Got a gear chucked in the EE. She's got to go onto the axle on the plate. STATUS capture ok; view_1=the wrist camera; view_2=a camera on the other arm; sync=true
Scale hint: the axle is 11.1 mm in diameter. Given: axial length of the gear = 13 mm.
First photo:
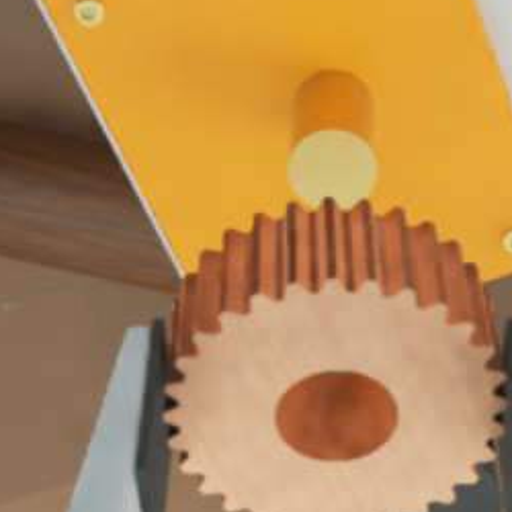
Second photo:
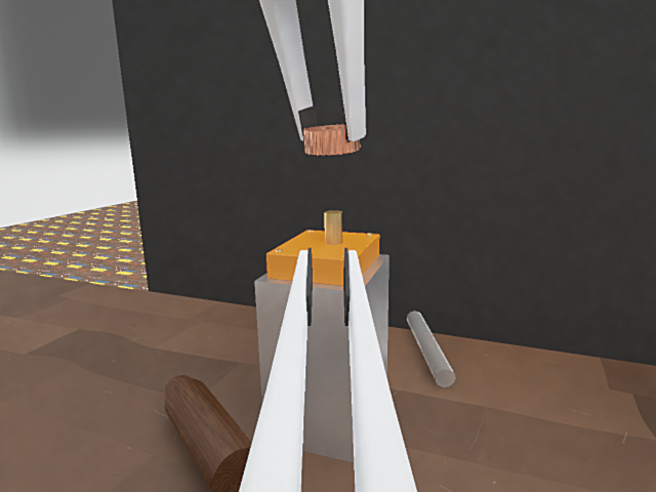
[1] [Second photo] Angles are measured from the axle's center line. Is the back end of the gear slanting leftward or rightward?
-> It slants leftward.

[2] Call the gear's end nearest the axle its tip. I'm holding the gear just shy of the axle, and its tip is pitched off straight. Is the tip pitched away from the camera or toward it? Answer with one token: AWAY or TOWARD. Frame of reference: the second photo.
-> AWAY
